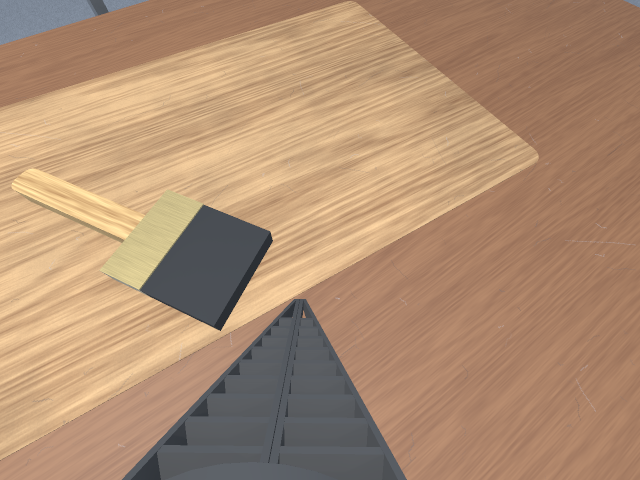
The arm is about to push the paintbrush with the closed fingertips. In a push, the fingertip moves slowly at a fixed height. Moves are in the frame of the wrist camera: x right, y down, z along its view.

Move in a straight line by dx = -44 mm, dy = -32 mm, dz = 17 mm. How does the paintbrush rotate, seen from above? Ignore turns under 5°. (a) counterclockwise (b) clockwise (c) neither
a

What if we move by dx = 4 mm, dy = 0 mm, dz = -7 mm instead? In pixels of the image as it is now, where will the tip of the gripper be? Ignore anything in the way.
(306, 306)

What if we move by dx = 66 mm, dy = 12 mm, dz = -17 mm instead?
(435, 336)

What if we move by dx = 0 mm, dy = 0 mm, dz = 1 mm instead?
(300, 302)
